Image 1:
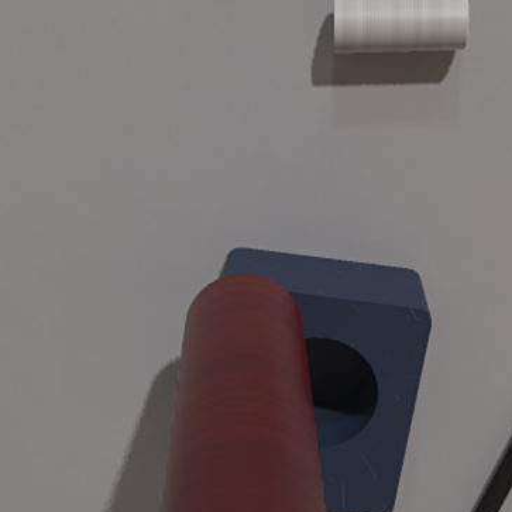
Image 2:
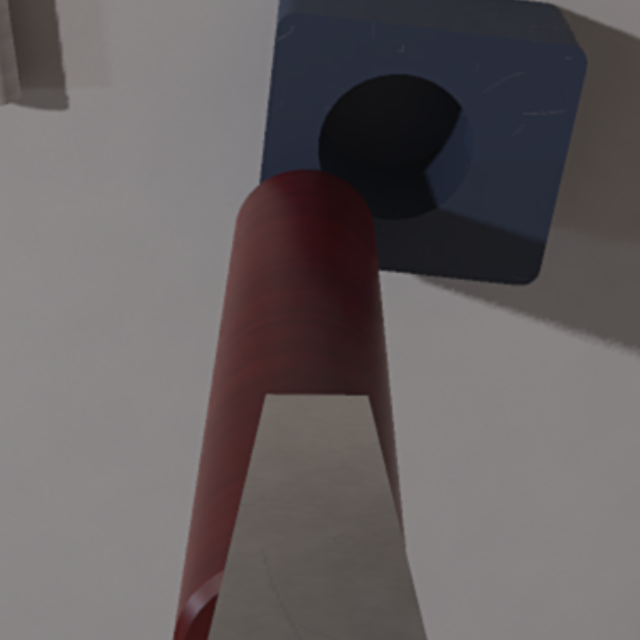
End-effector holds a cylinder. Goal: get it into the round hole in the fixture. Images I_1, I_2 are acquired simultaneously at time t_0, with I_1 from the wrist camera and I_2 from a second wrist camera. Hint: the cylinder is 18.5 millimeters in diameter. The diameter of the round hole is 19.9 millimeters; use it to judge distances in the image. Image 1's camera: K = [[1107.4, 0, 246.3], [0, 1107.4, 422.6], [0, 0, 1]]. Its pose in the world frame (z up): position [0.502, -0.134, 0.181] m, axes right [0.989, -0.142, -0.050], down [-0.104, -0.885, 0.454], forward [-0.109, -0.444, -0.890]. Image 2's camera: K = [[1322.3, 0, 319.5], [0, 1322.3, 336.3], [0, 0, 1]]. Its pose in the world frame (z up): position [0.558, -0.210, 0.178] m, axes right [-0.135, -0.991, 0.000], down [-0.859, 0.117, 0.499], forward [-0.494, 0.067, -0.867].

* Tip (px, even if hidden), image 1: [243, 327]
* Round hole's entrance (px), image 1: [316, 394]
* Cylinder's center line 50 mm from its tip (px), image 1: [242, 489]
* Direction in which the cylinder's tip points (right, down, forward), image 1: [0.00, -0.45, 0.89]
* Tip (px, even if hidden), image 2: [304, 233]
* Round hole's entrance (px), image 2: [395, 149]
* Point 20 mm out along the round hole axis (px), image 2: [404, 214]
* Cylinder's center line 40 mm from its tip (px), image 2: [300, 379]
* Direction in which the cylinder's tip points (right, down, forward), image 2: [0.00, -0.45, 0.89]
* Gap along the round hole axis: 1 mm
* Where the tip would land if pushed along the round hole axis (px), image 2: [304, 231]
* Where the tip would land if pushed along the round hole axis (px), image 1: [244, 326]
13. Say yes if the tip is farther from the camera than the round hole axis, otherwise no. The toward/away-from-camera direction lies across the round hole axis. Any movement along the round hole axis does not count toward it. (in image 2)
Yes
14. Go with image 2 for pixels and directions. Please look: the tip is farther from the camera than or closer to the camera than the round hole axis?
Farther
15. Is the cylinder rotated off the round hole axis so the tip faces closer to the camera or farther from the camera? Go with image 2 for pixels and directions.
Farther
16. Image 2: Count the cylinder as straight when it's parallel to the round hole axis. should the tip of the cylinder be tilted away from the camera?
no
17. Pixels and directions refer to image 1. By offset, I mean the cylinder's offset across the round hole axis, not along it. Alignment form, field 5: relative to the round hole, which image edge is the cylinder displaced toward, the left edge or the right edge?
Left edge
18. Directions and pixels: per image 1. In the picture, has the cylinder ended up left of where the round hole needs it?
Yes
